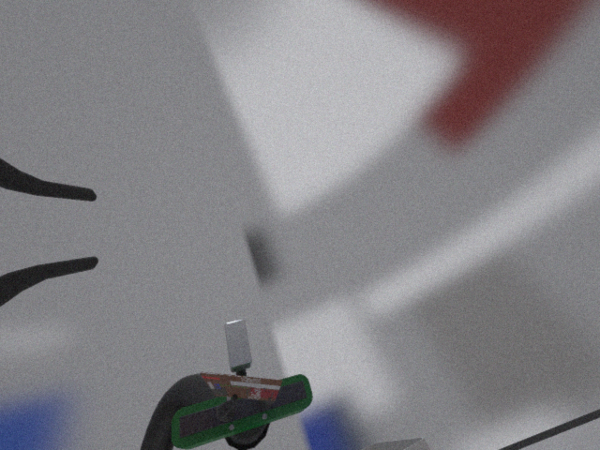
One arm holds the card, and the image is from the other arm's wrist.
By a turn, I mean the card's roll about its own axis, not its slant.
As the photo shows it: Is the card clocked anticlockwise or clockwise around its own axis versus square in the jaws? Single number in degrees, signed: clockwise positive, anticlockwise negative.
20
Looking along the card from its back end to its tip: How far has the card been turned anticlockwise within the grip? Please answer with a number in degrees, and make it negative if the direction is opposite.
20
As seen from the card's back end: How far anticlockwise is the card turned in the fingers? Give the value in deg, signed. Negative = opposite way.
20
